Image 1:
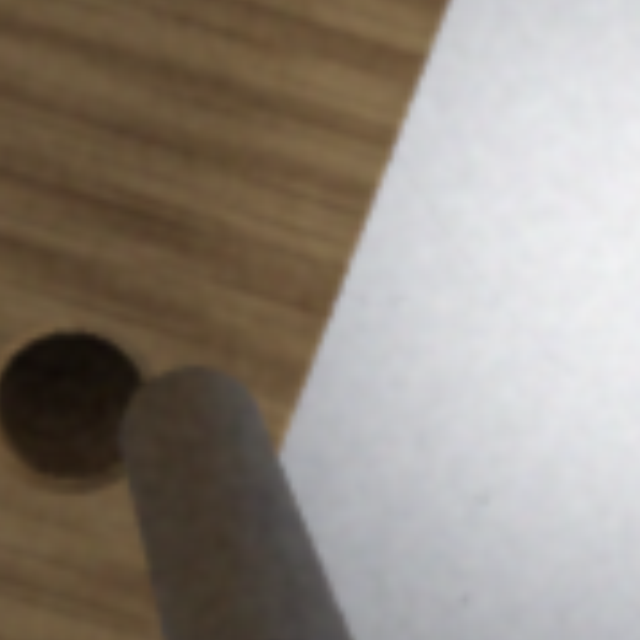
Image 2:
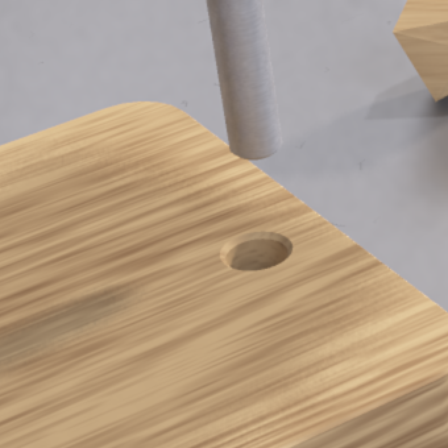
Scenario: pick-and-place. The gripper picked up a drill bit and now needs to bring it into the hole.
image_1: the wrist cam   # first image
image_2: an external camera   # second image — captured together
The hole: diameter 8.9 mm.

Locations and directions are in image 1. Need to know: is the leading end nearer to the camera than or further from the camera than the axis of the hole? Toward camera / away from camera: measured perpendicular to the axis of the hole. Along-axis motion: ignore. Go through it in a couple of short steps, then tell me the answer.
Image 1: leading end at (190, 431), hole at (70, 409)
Image 2: leading end at (256, 149), hole at (256, 250)
Let g be the gap along the axis, d the offset away from image 1's camera, and s the offset to the right in image 1
s ≈ 6.0 mm
In image 1 it looks 2.2 mm out along the axis: 0.29 g + 0.95 d - 0.06 s = 2.2
In image 2 it looks 14.0 mm out along the axis: 0.85 g - 0.28 d + 0.44 s = 14.0
Solving: g = 13.0 mm, d = -1.3 mm
Answer: Nearer
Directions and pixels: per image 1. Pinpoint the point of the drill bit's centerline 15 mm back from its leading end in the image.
(220, 526)
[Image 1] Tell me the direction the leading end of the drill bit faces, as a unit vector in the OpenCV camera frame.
[0.03, -0.31, 0.95]
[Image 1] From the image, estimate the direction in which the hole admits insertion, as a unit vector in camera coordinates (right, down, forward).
[0.03, -0.31, 0.95]
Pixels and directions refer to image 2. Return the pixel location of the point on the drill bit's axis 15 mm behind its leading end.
(242, 52)
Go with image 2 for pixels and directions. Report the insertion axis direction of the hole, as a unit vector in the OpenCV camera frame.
[0.06, 0.81, 0.59]
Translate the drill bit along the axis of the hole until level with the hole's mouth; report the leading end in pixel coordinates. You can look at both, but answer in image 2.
(268, 228)
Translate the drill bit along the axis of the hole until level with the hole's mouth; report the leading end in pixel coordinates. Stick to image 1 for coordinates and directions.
(168, 363)
